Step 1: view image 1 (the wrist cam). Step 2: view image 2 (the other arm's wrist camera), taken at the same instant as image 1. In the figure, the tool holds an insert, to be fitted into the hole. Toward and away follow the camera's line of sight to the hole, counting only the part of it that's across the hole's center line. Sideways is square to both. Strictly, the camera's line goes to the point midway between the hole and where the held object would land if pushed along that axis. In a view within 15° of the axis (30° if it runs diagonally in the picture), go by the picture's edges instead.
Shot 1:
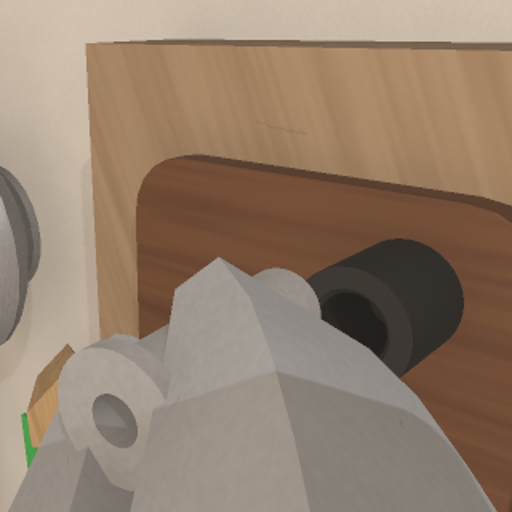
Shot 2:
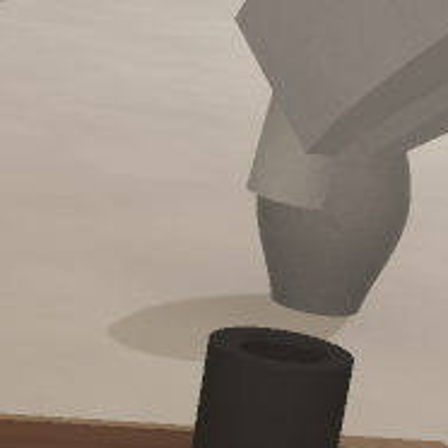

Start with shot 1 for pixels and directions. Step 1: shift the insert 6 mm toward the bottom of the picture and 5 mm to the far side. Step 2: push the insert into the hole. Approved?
No. Tilt the insert's rear end 4° toward the top of the picture and 5° to the far side, pivoting on its leading end. Then make that move, and guide it straight in.
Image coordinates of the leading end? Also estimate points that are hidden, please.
(281, 308)
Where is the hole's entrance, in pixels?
(348, 330)
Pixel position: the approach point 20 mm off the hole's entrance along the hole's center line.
(255, 388)
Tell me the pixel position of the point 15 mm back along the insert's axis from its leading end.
(205, 359)
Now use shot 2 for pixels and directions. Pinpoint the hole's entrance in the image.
(281, 348)
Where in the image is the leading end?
(284, 197)
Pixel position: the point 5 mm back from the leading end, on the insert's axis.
(295, 156)
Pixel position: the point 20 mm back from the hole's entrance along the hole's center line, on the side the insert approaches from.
(310, 178)
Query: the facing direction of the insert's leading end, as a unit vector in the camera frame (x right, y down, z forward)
[-0.25, 0.93, 0.27]
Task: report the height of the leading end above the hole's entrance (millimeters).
16
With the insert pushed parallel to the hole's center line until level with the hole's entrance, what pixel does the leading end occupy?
(262, 328)
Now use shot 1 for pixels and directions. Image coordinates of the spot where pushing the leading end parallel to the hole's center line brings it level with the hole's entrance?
(354, 271)
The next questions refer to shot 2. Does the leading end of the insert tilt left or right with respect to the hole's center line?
Left
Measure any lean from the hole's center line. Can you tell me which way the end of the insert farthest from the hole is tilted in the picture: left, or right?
Right
